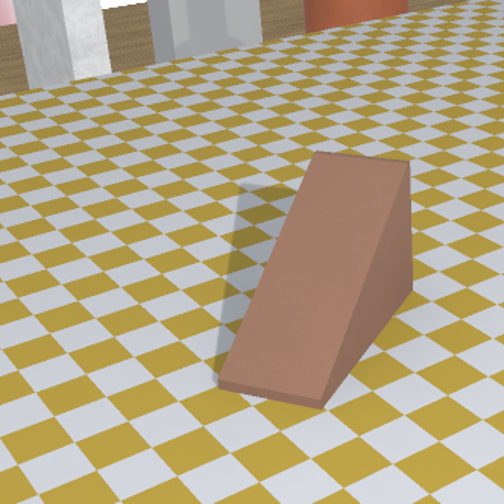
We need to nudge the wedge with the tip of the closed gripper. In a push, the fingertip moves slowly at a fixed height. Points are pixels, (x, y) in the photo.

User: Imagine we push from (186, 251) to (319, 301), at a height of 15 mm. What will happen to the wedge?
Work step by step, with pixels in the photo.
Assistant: In the photo, it goes mostly right.
The center of mass is at (334, 275).
The push's line passes below the center of mass.
Pushing right, below the center of mass, turns it counterclockwise.
Answer: It slides, and turns counterclockwise by about 40° (seen from above).
